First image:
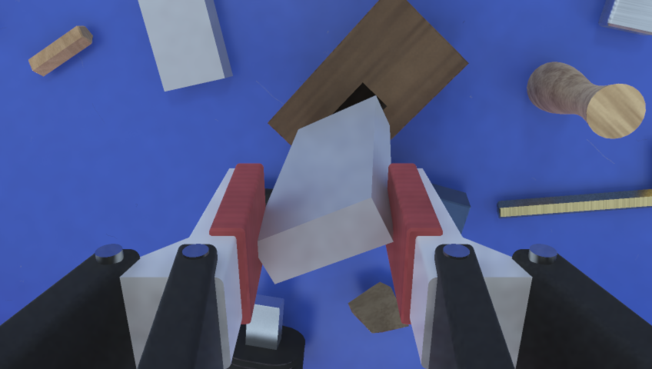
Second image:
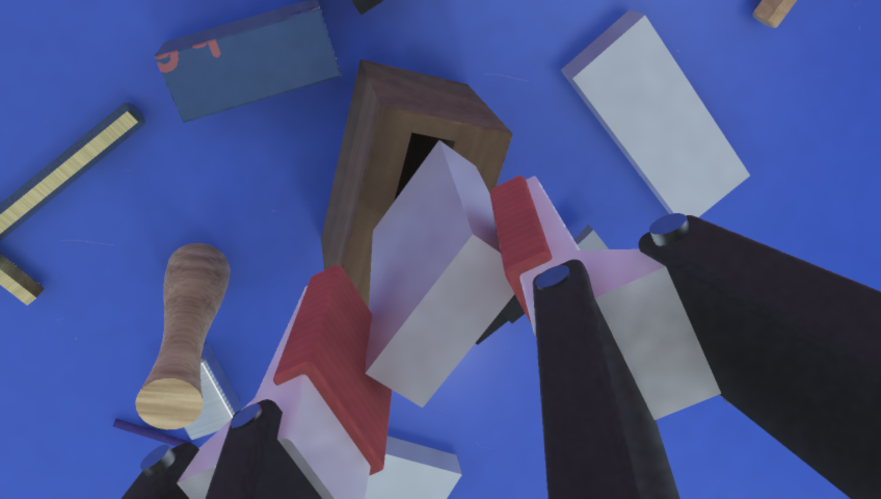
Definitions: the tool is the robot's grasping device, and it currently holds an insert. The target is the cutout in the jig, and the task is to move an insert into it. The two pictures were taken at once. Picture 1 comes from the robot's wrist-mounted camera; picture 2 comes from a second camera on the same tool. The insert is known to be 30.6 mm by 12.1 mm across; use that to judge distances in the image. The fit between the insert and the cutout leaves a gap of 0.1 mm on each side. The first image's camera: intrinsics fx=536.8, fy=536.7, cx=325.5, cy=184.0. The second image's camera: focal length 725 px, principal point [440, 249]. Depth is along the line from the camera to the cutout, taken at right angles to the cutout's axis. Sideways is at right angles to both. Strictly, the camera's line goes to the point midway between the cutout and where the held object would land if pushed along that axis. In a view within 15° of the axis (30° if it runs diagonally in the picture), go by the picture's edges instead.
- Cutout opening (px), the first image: [345, 124]
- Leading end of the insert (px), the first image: [343, 127]
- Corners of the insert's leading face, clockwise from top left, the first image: [298, 129], [375, 95], [389, 125], [313, 157]
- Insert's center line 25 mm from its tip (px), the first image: [338, 153]
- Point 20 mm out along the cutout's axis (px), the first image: [339, 134]
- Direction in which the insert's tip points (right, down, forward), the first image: [0.10, -0.43, 0.90]
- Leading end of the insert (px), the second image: [423, 198]
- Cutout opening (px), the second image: [419, 189]
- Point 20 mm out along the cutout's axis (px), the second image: [432, 218]
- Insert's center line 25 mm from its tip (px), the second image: [429, 227]
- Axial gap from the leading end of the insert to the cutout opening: 6.9 mm
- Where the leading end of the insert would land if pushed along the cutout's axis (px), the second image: [419, 189]
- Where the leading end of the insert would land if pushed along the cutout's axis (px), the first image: [345, 124]
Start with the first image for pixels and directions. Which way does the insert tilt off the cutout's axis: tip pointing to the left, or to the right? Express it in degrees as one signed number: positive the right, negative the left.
-2.7
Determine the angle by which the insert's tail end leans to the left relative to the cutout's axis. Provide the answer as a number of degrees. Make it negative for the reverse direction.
-2.7
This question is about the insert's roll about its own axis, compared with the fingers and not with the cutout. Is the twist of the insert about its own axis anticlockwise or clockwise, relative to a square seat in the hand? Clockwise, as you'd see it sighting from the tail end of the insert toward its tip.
Anticlockwise
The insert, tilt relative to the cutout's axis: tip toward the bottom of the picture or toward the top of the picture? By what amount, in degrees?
9.5° up
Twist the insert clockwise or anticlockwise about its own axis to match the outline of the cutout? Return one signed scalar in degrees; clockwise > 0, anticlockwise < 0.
-22.0
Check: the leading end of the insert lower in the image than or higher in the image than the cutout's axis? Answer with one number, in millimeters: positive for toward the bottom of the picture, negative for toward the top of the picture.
0.0
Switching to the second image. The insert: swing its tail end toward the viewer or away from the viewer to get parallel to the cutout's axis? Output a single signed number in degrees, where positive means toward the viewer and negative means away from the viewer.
-9.2
